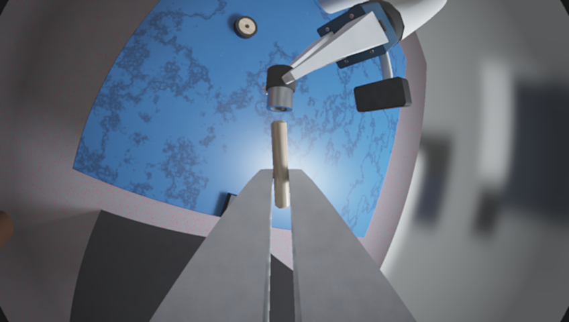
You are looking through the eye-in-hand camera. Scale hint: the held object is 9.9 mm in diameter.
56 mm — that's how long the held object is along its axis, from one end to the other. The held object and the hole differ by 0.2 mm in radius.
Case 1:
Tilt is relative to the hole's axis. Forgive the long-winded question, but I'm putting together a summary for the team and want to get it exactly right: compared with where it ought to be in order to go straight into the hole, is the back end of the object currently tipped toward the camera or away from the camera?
Away

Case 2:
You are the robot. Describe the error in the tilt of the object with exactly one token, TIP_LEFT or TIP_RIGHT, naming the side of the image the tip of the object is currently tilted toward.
TIP_LEFT
